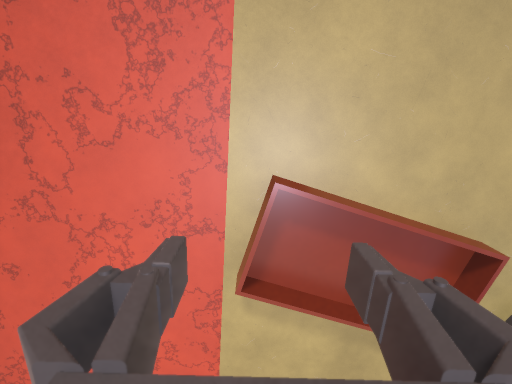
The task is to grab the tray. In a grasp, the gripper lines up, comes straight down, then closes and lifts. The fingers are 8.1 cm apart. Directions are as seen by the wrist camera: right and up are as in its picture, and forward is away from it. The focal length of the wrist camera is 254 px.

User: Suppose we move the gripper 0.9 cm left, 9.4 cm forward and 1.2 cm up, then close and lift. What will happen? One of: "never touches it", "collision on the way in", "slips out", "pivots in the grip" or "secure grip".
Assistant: secure grip

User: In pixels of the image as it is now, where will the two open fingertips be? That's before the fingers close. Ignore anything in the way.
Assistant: [206, 216] and [299, 220]
